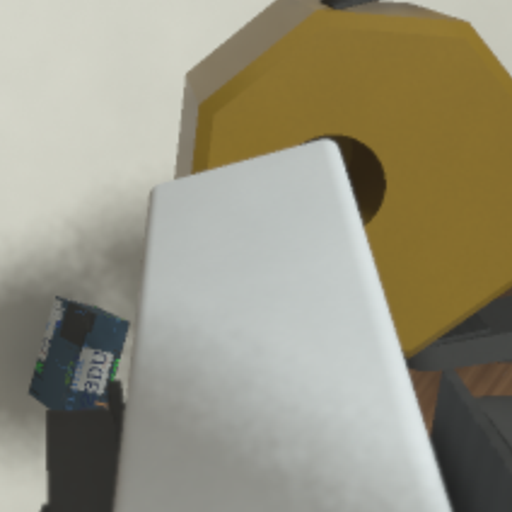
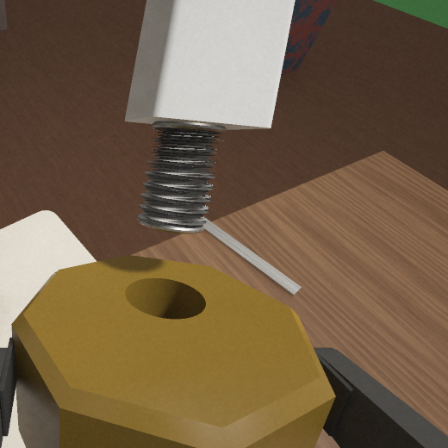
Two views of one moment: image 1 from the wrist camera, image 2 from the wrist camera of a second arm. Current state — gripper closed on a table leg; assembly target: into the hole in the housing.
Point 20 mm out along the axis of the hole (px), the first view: (361, 227)
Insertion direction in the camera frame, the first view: [0.07, -0.23, 0.97]
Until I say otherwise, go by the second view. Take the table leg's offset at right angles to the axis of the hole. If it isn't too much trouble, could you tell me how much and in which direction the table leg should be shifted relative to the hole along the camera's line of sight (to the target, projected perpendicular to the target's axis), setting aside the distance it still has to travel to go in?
13 mm toward the camera
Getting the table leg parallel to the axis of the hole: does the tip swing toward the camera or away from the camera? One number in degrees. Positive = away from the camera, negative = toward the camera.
7
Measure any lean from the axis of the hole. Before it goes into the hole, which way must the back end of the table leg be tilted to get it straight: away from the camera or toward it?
The back end must be tilted 7° toward the camera.
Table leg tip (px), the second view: (169, 225)
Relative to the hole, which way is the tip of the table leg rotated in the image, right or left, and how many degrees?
Left, 3 degrees
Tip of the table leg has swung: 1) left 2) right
1
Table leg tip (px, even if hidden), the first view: (260, 209)
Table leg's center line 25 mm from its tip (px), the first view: (265, 258)
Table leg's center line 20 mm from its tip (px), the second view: (186, 137)
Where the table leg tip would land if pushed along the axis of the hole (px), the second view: (163, 270)
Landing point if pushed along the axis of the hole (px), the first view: (249, 186)
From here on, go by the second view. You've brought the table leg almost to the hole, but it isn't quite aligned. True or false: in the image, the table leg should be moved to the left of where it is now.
False
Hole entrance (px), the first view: (330, 187)
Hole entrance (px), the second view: (164, 296)
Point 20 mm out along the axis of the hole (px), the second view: (176, 208)
